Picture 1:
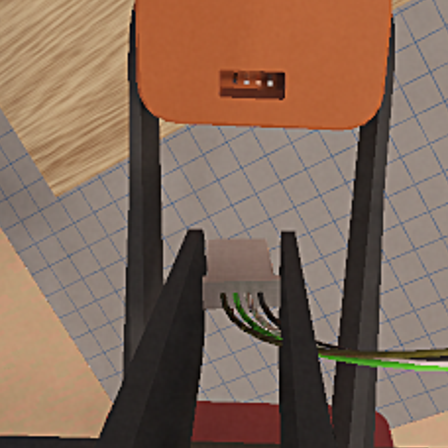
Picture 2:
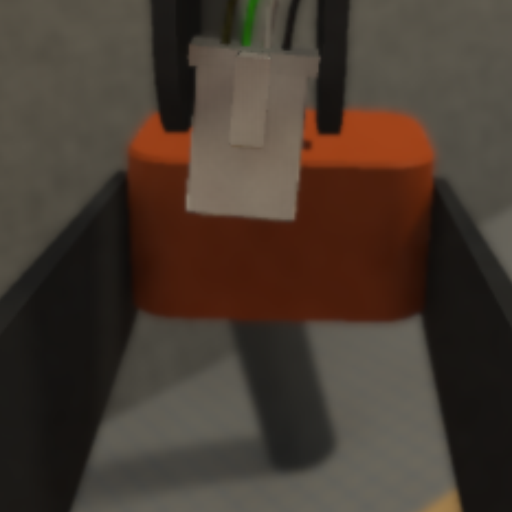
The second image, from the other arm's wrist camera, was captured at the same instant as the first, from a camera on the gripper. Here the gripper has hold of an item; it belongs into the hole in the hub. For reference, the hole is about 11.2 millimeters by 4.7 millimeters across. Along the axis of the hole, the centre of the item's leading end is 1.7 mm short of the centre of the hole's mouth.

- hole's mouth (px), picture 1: (252, 84)
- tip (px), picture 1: (236, 249)
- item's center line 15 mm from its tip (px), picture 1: (240, 288)
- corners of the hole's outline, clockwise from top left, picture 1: (218, 69), (286, 72), (284, 99), (218, 97)
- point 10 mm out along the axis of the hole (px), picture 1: (250, 99)
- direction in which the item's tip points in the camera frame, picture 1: [-0.09, -0.41, 0.91]
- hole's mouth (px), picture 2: (270, 144)
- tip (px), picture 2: (241, 210)
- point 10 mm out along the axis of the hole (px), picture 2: (271, 72)
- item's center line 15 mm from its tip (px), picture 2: (253, 69)
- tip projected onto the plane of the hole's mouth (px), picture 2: (241, 225)
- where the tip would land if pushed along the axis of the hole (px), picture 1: (237, 245)

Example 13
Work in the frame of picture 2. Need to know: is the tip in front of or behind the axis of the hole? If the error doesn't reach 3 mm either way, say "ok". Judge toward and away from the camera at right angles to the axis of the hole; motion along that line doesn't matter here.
in front

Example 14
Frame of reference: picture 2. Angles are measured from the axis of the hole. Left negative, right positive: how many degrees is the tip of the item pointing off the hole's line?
-5°

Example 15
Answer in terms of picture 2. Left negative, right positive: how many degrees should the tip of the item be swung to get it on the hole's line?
5°

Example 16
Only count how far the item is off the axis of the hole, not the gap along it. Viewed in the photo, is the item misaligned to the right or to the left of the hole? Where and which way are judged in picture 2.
Left

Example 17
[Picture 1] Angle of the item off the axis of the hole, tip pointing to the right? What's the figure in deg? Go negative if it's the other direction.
-5

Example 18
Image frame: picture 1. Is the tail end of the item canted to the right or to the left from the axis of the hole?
right
